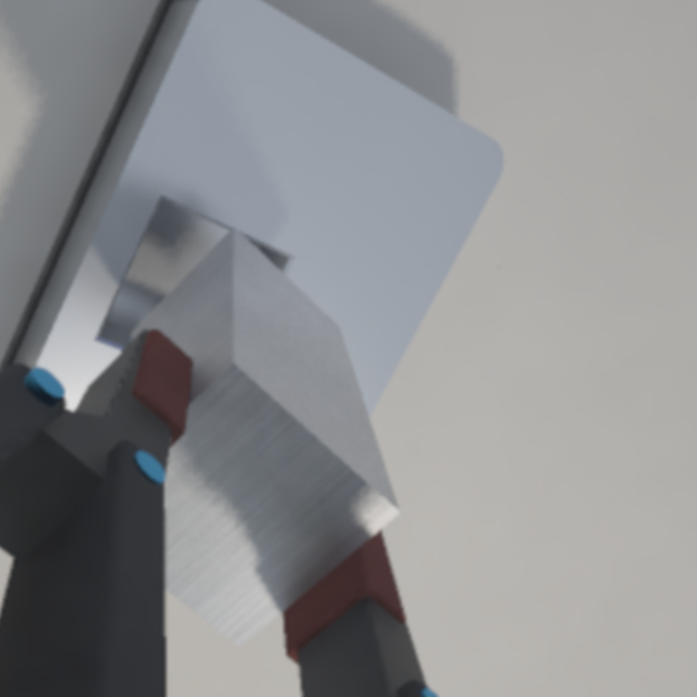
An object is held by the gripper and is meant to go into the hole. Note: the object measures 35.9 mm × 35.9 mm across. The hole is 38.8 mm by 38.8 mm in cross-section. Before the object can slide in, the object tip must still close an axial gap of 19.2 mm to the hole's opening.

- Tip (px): (236,328)
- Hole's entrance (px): (196,298)
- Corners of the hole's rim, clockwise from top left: (162,199), (290,259), (226,386), (98,338)
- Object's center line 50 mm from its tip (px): (236,412)
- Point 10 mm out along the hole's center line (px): (207,309)
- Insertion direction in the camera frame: [-0.30, -0.37, 0.88]
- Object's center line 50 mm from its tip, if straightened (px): (313,408)
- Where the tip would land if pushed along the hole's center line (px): (213,306)
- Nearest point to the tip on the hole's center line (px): (217,320)
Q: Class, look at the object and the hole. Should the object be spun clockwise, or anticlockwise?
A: anticlockwise
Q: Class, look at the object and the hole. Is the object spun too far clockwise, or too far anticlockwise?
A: clockwise
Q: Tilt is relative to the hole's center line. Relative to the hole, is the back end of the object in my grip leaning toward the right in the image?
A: No
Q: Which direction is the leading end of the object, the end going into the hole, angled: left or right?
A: right
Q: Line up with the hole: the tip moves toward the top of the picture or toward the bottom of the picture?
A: Up
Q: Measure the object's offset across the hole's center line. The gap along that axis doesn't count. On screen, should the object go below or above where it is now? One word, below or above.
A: above
